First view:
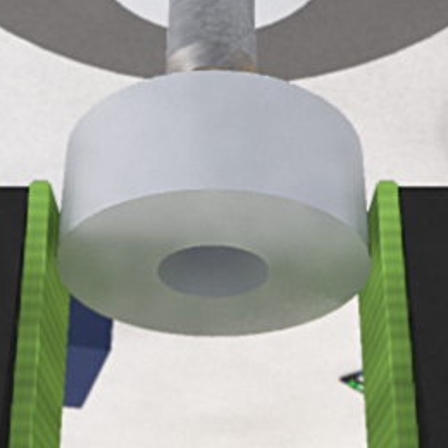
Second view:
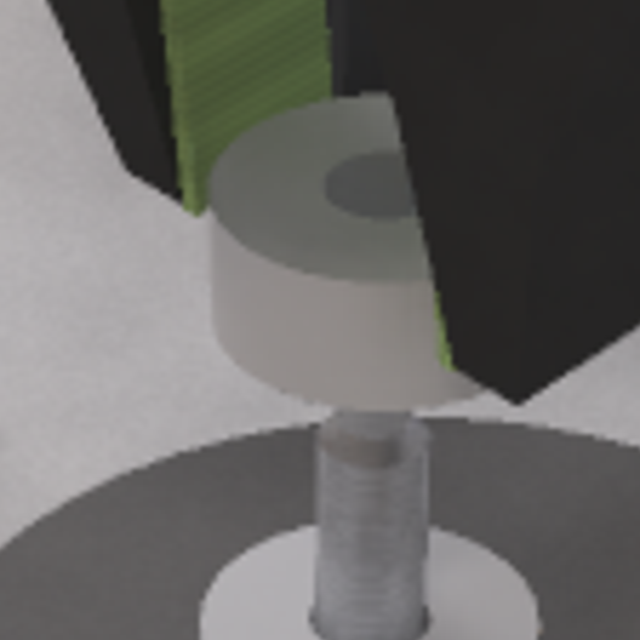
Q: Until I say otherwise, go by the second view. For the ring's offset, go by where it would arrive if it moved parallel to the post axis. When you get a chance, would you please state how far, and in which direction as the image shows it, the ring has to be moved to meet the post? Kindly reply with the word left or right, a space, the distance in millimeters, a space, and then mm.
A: left 0.7 mm

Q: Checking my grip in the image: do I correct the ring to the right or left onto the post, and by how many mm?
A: Left, 0.7 mm

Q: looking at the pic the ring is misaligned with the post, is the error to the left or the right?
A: to the right
